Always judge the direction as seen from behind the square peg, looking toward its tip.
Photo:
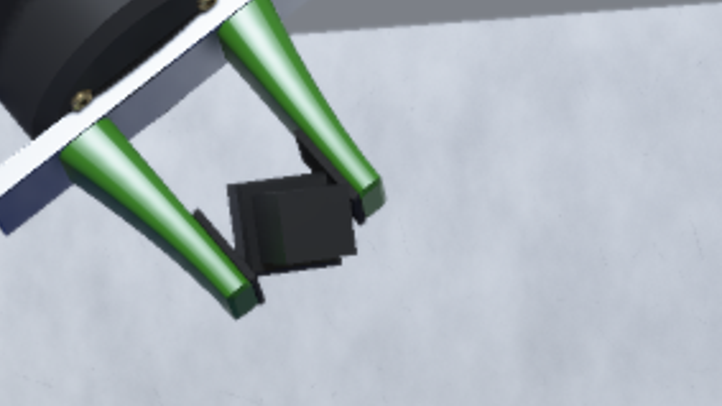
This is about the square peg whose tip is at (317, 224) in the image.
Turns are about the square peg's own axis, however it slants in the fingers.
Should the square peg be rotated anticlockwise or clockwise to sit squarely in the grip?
clockwise
